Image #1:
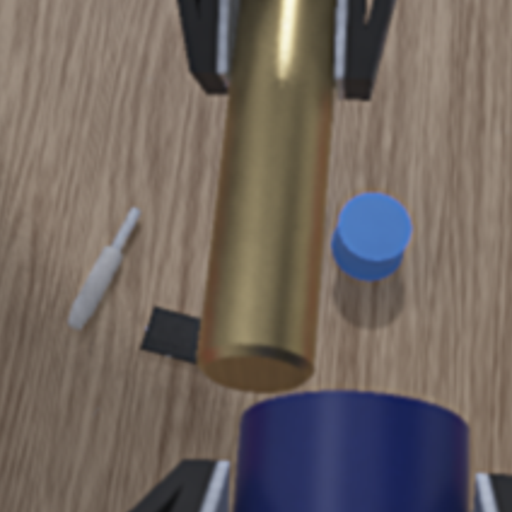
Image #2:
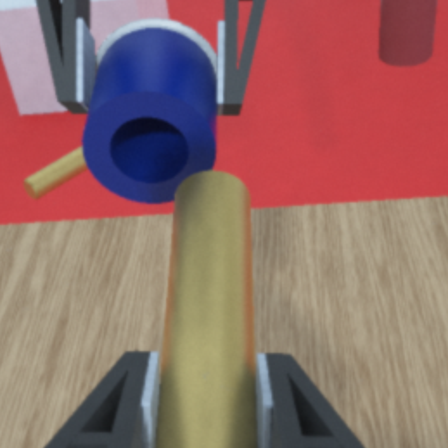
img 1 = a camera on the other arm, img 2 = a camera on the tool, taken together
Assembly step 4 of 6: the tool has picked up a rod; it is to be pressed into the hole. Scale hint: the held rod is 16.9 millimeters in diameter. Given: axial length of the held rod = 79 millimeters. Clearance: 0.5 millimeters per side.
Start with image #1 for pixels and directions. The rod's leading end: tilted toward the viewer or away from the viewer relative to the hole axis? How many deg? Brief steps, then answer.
Leading end at (254, 375)
50 mm back along its center line: (282, 86)
If it were straight, that would be at (279, 82)
The difference has a component of 3.8 px away from the viewer
At about 3.87 px/mm, that's 3.8 / 3.87 = 1.0 mm
Its tail end leans asin(1.0 / 50) = 1° that way, so its leading end points toward the viewer
=> toward, 1°

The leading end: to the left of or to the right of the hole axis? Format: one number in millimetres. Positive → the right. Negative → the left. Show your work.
Leading end at (254, 375), hole at (354, 429)
Gap along the axis ≈ 9.0 mm
Pushed straight in, it lands at (249, 436)
Its miss has a component of 103.8 px to the left
Scale that way ≈ 7.38 px/mm
Offset = 103.8 / 7.38 = 14.1 mm
=> -14.1

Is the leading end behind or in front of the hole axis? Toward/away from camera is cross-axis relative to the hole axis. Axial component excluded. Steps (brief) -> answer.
Image #1: leading end at (254, 375), hole at (354, 429)
Image #2: leading end at (212, 197), hole at (149, 151)
Let g be the gap along the axis, d the offset away from image #1's camera, and s the offset to the right in image #1
s ≈ -14.1 mm
In image #1 it looks 6.9 mm out along the axis: 0.95 g - 0.3 d - 0.02 s = 6.9
In image #2 it looks 8.1 mm out along the axis: 0.58 g + 0.8 d + 0.16 s = 8.1
Solving: g = 9.0 mm, d = 6.4 mm
=> behind
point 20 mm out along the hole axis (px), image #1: (360, 292)
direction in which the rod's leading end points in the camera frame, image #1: [-0.06, 0.92, -0.38]
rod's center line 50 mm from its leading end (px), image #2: (207, 381)
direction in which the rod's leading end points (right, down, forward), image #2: [0.03, -0.73, 0.68]
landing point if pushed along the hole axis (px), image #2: (212, 173)

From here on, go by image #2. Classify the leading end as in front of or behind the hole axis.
behind

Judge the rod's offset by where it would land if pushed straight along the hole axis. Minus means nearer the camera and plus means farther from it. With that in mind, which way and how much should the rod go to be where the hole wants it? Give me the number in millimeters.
-4.7 mm

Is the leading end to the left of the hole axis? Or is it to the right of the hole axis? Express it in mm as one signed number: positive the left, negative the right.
-14.8

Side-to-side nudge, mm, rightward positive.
-14.8 mm
